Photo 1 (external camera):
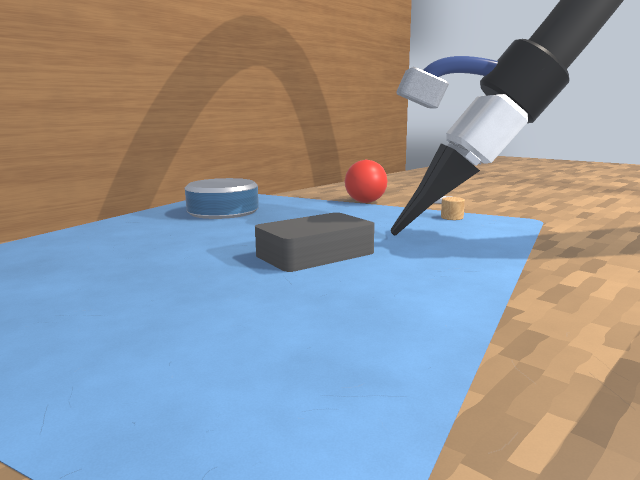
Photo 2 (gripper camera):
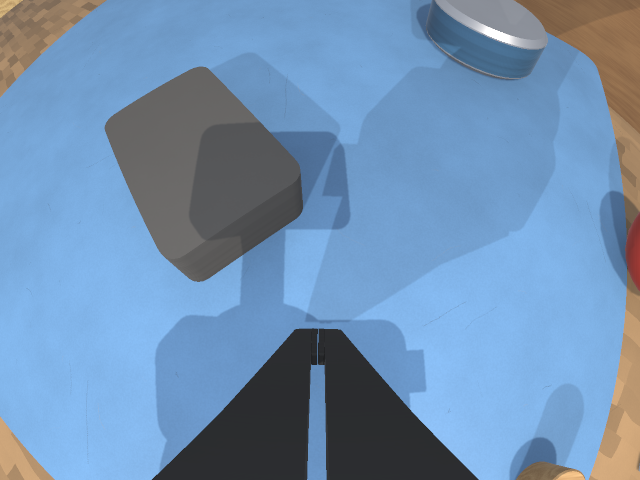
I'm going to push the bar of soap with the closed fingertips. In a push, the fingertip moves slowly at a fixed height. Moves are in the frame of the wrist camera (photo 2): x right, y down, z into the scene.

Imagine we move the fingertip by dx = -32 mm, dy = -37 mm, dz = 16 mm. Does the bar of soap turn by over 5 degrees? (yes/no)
no

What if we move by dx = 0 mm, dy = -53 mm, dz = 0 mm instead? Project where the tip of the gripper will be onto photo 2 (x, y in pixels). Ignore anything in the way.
[318, 179]
